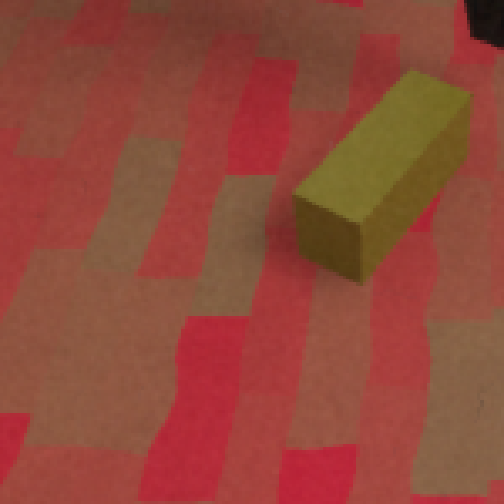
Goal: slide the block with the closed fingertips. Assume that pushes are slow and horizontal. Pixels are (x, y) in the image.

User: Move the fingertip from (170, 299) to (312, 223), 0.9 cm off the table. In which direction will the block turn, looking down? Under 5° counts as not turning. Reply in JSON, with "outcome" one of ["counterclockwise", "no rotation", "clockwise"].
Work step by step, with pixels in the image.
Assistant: In the image, it goes mostly right.
The center of mass is at (387, 173). Projected to the push's height, it's at (387, 183).
The push's line passes through the center of mass.
Pushing right, through the center of mass, slides it with almost no turn.
Answer: {"outcome": "no rotation"}
